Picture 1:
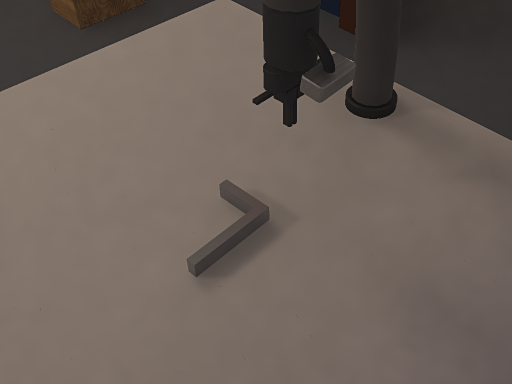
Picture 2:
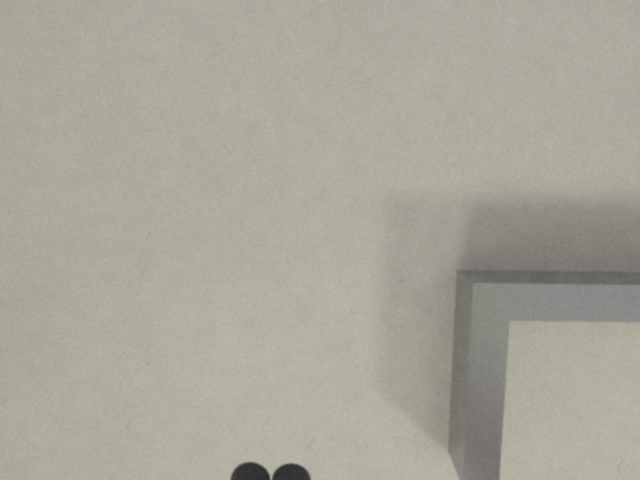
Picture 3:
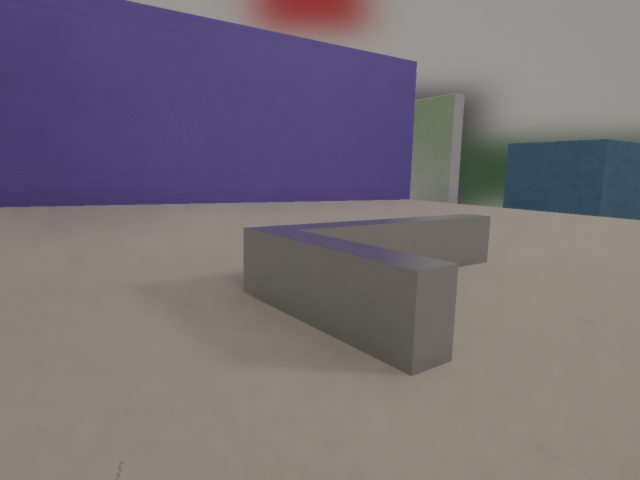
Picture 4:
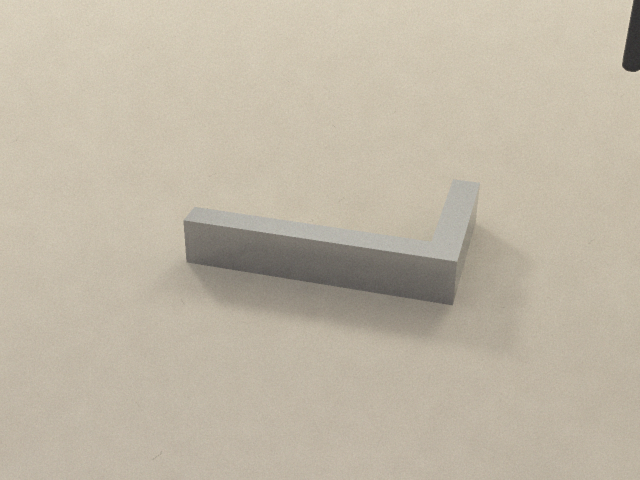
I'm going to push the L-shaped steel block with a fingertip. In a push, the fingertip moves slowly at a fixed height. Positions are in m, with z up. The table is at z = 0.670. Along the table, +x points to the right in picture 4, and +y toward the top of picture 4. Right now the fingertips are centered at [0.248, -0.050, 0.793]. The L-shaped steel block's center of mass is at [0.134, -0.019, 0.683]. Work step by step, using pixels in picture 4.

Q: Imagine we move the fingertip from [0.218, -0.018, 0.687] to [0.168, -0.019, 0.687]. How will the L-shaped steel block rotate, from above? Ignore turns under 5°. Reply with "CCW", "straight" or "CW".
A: Center of mass: [366, 246]
Path: [529, 240] to [431, 239]
The line of the push goes through the center of mass.
That leaves almost no lever to turn it.
Answer: straight
